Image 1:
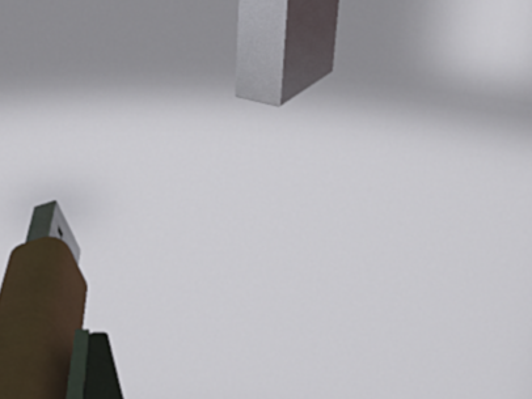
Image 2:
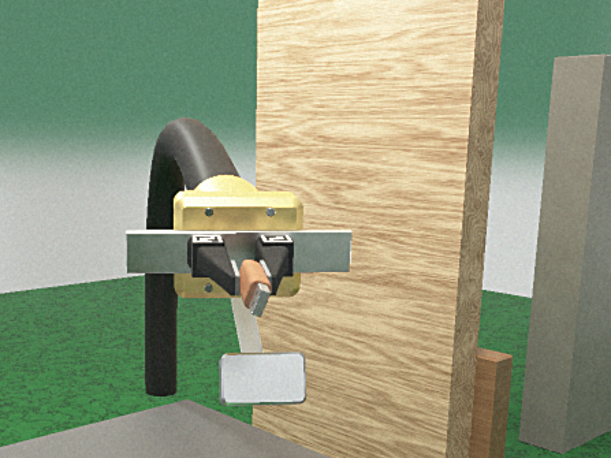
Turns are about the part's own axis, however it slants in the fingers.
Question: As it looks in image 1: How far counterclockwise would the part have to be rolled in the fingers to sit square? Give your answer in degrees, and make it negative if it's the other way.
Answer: -20
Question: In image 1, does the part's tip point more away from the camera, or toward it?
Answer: Away
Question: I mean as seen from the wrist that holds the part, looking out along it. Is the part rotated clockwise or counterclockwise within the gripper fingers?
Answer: Counterclockwise
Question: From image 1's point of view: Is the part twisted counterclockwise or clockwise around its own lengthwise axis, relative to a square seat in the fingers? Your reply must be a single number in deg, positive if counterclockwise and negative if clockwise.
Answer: 20
